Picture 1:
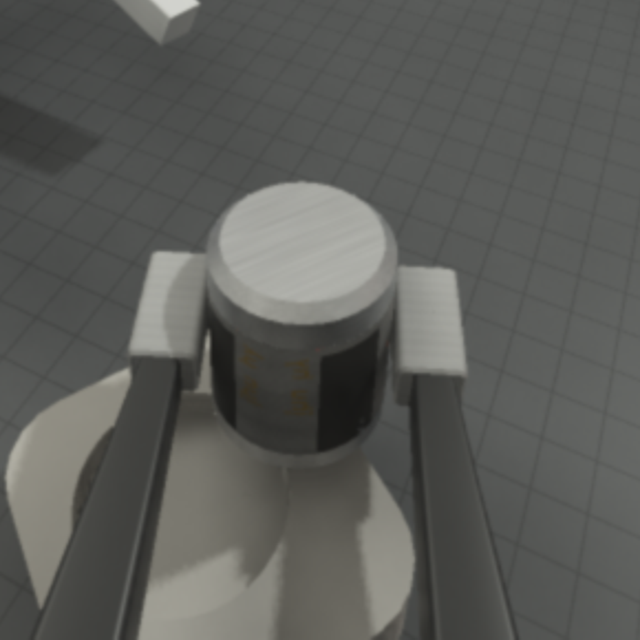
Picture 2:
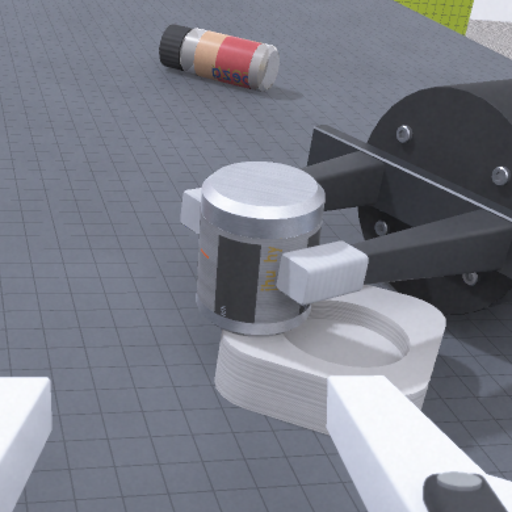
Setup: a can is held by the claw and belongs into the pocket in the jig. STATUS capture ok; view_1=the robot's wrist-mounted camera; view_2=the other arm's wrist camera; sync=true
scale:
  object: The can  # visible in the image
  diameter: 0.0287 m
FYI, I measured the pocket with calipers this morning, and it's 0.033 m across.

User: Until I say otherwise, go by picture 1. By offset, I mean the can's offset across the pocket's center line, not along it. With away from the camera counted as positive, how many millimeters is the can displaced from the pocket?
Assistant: 14.2 mm
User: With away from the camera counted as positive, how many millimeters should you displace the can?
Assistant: -14.2 mm
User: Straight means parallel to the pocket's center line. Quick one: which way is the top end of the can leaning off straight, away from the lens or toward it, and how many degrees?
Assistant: Away from the lens, 6°
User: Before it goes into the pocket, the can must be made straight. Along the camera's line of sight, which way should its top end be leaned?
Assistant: Toward the camera
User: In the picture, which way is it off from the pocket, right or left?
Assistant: right
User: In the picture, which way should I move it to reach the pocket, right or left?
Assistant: left
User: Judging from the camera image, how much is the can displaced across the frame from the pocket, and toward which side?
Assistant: 18.7 mm toward the right
